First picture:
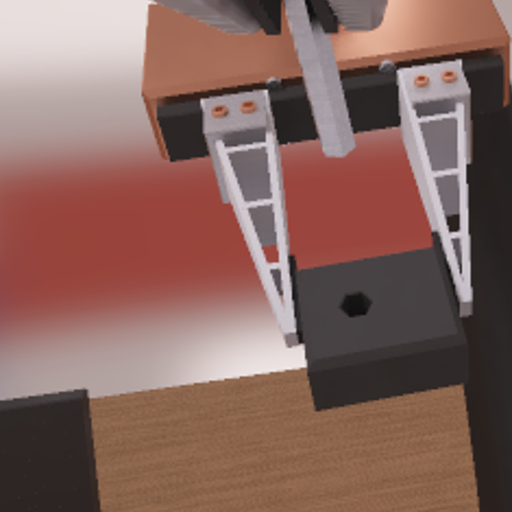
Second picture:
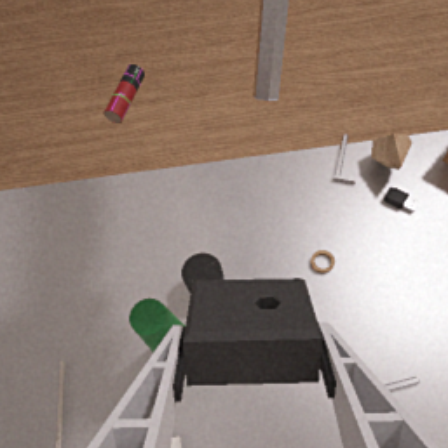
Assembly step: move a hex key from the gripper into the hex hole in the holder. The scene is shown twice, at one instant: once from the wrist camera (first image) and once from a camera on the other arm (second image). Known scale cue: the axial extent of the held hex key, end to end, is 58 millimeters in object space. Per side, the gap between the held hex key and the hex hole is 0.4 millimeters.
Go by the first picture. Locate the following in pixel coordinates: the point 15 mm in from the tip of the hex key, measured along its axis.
(321, 79)
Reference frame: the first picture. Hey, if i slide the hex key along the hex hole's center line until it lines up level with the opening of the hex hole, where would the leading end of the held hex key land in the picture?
(364, 333)
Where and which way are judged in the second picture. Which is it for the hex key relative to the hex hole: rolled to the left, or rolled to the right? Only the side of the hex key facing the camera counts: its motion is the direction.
left
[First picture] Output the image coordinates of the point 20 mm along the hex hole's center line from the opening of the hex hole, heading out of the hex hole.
(347, 241)
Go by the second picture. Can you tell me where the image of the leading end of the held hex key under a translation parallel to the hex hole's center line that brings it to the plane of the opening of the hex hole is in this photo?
(263, 286)
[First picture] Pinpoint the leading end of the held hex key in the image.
(338, 147)
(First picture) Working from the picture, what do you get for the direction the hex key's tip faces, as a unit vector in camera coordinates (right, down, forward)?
[0.14, 0.74, 0.66]
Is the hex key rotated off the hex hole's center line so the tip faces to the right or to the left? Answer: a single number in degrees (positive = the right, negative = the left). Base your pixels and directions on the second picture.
-5
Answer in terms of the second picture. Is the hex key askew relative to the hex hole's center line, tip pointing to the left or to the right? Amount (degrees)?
left, 5°
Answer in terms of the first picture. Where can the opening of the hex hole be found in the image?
(356, 303)
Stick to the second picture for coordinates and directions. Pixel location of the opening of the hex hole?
(267, 302)
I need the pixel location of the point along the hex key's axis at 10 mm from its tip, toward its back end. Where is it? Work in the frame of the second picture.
(269, 53)
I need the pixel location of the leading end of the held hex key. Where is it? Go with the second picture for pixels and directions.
(265, 99)
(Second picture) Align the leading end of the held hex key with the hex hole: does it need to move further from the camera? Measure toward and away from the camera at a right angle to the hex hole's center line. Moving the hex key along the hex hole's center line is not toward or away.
no
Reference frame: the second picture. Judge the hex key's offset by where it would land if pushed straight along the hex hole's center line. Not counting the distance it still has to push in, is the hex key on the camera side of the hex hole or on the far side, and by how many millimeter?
On the far side, 8.3 mm.
